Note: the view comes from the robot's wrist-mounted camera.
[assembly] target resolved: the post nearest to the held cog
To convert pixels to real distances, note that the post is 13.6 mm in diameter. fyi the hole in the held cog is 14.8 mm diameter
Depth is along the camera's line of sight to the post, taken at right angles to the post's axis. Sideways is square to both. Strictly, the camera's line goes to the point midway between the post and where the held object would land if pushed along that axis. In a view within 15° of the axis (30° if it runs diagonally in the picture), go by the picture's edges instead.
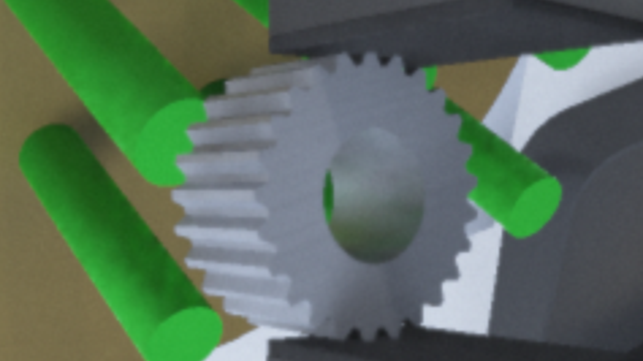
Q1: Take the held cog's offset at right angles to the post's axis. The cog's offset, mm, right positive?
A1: 5.3 mm
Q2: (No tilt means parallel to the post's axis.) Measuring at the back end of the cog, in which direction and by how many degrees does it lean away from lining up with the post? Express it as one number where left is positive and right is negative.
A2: -24°
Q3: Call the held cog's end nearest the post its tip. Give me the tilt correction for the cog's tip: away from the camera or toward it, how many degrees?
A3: Toward the camera, 21°
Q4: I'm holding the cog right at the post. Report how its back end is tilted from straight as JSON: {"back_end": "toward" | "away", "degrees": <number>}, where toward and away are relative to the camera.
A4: {"back_end": "toward", "degrees": 21}
